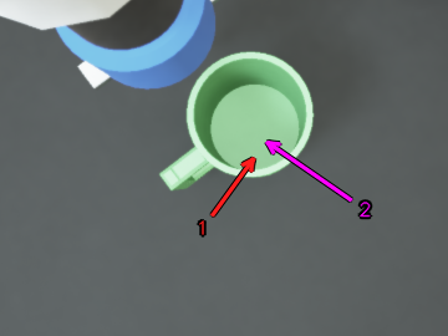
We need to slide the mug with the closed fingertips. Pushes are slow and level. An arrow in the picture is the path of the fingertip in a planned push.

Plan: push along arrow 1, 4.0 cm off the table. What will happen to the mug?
It slides, and turns counterclockwise by about 25° (seen from above).

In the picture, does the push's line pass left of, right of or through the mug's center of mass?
Right of it

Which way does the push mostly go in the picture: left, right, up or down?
up

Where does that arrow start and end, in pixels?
From [212, 214] to [252, 159]
